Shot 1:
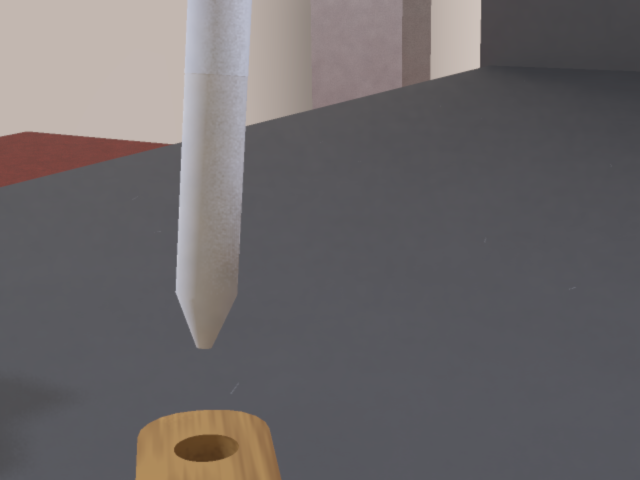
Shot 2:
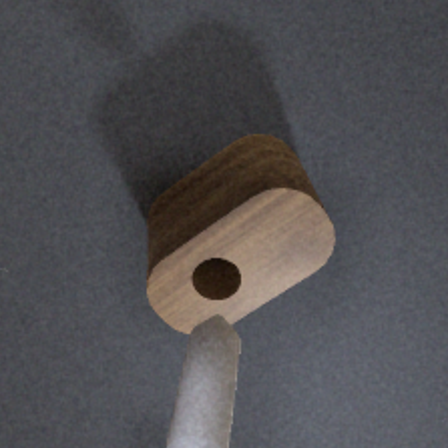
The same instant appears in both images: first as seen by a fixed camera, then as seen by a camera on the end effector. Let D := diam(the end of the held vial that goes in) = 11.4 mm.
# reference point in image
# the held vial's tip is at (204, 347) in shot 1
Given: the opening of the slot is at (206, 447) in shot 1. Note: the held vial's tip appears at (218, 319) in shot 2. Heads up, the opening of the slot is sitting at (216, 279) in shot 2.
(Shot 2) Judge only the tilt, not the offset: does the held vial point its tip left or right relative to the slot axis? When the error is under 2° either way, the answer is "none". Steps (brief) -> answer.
Tip at (218, 319)
30 mm back along its center line: (206, 394)
If it were straight, that would be at (227, 395)
The difference has a component of 20.8 px left
At about 5.03 px/mm, that's 20.8 / 5.03 = 4.1 mm
Its rear end leans asin(4.1 / 30) = 8° that way, so its tip points right
So: Right
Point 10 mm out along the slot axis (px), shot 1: (204, 398)
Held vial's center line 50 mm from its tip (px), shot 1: (216, 77)
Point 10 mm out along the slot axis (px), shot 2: (219, 298)
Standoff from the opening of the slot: 19.9 mm
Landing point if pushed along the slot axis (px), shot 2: (212, 280)
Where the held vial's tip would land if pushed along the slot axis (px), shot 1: (208, 445)

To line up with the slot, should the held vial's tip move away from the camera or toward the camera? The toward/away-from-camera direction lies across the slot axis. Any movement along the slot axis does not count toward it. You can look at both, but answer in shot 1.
Toward
